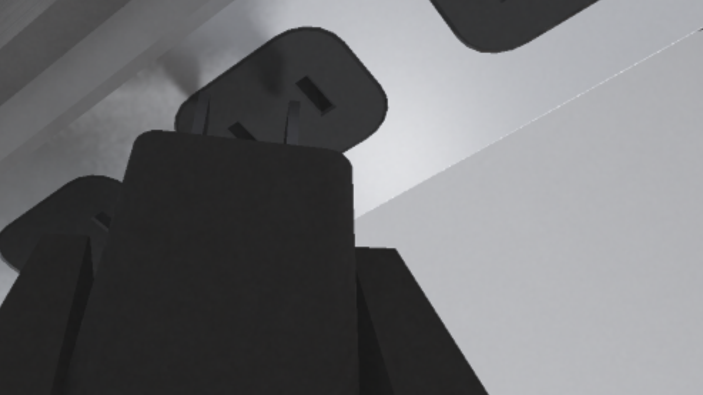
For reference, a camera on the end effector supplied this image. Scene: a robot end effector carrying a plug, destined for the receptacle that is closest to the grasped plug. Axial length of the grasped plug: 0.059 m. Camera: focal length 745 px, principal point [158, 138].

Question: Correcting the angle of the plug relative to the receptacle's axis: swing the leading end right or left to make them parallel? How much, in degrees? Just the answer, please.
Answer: 9° left
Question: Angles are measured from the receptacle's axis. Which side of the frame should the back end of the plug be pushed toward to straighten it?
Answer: Right
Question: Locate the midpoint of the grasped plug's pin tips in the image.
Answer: [248, 111]
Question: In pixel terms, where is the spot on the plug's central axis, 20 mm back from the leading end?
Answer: [235, 213]
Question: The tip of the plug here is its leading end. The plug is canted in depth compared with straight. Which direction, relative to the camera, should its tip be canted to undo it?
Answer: Away from the camera
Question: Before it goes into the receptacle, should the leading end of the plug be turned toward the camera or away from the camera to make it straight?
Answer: away
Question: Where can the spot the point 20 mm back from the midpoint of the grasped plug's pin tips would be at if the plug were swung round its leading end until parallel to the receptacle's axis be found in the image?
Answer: [258, 203]
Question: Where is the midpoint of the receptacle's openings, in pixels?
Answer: [279, 118]
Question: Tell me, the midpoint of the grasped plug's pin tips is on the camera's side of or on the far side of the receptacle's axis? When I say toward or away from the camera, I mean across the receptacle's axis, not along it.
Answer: camera's side
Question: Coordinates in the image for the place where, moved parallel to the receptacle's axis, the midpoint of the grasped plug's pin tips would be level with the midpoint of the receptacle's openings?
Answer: [246, 97]
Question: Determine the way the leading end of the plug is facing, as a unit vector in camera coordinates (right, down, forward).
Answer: [0.17, -0.67, 0.73]
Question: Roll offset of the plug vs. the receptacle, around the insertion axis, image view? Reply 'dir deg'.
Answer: cw 42
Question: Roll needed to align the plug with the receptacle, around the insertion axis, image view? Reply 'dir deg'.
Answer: ccw 42
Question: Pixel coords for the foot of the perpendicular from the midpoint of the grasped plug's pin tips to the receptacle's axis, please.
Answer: [281, 132]
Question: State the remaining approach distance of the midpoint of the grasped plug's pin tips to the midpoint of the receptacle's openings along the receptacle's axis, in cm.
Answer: 0.35 cm
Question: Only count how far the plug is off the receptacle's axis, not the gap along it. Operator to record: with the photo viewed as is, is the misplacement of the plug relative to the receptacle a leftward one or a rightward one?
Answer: Leftward
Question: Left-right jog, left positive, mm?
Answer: -4.4 mm
